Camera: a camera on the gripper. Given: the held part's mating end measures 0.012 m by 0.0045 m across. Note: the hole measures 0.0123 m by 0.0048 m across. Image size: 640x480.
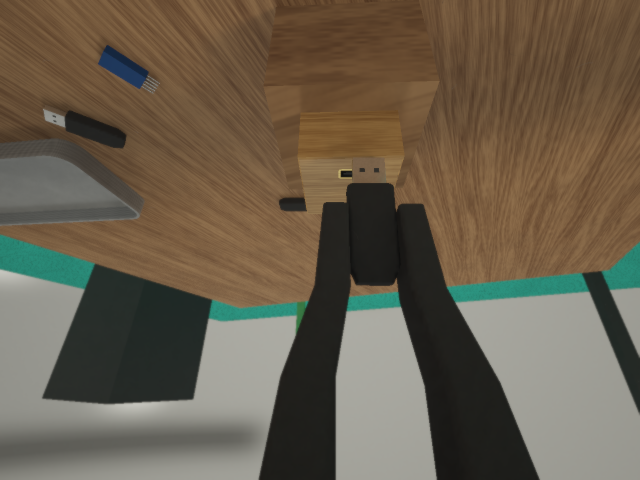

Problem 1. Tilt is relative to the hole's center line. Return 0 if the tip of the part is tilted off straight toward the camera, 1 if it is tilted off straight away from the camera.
0

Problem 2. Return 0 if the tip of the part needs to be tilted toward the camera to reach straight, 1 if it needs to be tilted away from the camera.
1

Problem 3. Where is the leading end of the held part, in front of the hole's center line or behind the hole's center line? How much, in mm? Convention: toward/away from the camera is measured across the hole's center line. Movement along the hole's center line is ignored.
In front, 12 mm

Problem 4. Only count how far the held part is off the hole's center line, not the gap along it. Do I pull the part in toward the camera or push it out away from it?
Push it out away from the camera, 12 mm.

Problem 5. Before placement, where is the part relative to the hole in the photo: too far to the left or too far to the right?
It's too far to the right.

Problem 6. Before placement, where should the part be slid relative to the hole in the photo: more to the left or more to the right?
It should be slid more to the left.
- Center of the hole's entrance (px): (354, 173)
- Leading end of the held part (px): (367, 160)
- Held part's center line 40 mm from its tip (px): (373, 262)
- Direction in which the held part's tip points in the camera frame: [0.01, -0.93, 0.36]
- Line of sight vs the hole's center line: 52.3°
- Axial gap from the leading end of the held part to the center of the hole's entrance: 3 mm
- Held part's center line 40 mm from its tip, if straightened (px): (374, 258)
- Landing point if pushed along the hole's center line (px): (367, 153)
